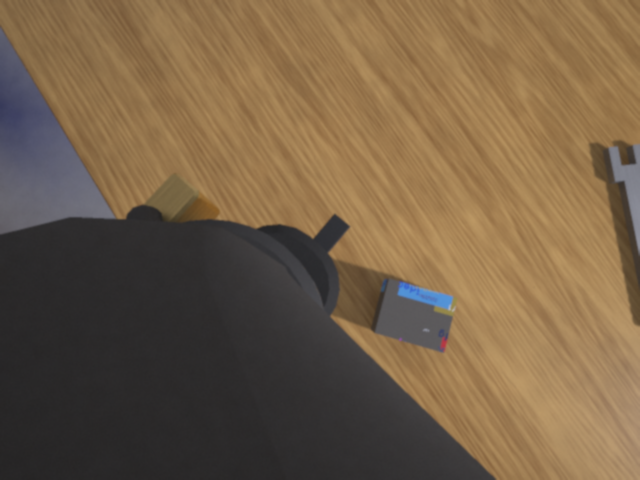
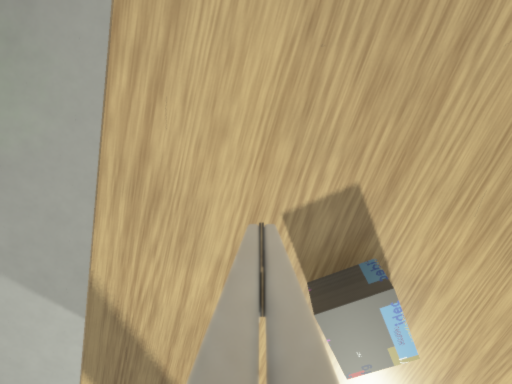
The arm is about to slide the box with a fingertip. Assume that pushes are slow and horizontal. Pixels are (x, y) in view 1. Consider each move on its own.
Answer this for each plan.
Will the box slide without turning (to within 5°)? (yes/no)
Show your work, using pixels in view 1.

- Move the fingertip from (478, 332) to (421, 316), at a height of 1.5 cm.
Center of mass: (412, 314)
The line of the push goes through the center of mass.
That leaves almost no lever to turn it.
Answer: yes

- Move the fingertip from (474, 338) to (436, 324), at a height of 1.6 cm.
Center of mass: (412, 314)
Looking along the push, its line passes 0.1 cm left of the center of mass.
That leaves almost no lever to turn it.
Answer: yes

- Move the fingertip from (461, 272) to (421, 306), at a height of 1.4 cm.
Center of mass: (412, 314)
The line of the push goes through the center of mass.
The fingertip meets that side 35° from head-on, so it slides along it, and the force ends up left of the center of mass.
That turns it clockwise.
Answer: no

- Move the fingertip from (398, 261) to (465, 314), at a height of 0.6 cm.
Center of mass: (412, 314)
Looking along the push, its line passes 3.1 cm left of the center of mass.
Pushing on the left turns it clockwise.
Answer: no

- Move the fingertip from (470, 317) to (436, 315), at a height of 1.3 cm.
Center of mass: (412, 314)
Looking along the push, its line passes 0.1 cm right of the center of mass.
That leaves almost no lever to turn it.
Answer: yes
